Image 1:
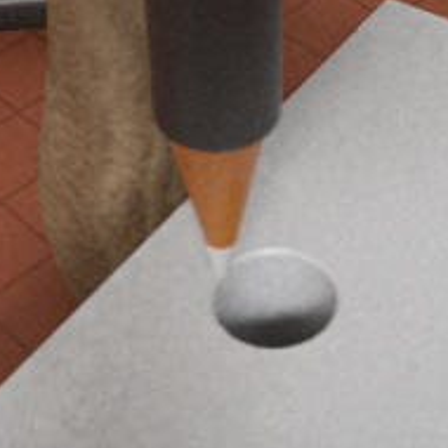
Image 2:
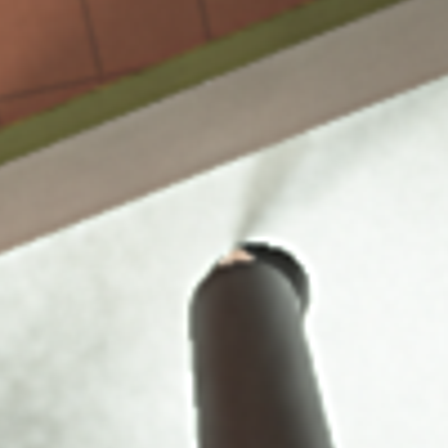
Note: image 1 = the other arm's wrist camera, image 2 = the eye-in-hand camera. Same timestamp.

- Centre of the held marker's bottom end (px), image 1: [222, 274]
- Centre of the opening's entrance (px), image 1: [274, 297]
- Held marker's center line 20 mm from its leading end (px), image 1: [217, 131]
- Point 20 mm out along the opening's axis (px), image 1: [268, 157]
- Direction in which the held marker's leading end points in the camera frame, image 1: [0.04, 0.68, 0.73]
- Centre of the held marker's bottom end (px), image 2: [233, 250]
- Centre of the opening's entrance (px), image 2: [258, 294]
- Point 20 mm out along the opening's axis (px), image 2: [260, 352]
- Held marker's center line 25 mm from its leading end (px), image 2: [244, 320]
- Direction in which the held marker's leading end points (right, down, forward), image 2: [-0.04, -0.33, 0.94]
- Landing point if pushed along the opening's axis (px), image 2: [233, 249]
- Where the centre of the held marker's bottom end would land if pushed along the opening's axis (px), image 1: [222, 275]
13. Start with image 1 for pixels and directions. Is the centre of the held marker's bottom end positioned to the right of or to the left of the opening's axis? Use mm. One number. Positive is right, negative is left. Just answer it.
-5.3
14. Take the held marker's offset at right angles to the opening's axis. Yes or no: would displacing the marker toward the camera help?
Yes
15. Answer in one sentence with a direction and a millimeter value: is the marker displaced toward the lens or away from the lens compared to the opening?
It is displaced 3.4 mm away from the lens.
